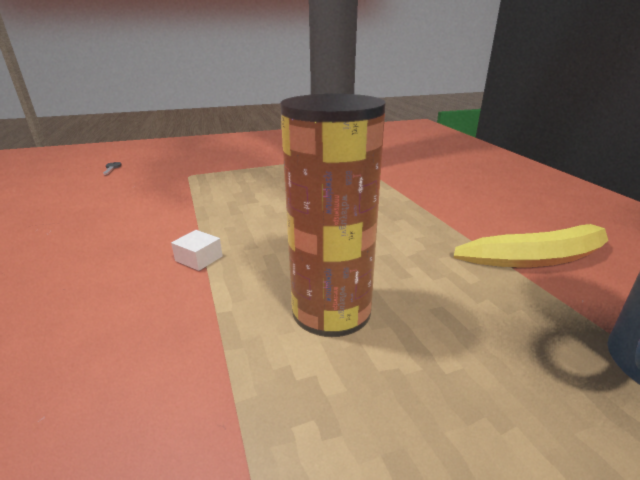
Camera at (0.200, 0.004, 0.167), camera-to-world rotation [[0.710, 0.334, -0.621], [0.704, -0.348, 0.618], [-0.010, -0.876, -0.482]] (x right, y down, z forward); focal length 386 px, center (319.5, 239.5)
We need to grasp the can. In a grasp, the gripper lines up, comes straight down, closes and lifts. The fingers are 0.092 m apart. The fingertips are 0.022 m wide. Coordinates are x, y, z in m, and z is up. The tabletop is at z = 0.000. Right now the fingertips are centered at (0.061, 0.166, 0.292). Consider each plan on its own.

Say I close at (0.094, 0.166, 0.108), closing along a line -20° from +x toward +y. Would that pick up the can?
No.

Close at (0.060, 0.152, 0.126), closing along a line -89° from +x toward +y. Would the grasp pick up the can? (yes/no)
yes

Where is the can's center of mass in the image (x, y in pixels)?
(332, 220)

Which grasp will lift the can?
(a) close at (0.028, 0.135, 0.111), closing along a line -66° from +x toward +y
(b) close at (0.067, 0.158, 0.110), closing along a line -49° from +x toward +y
(b)
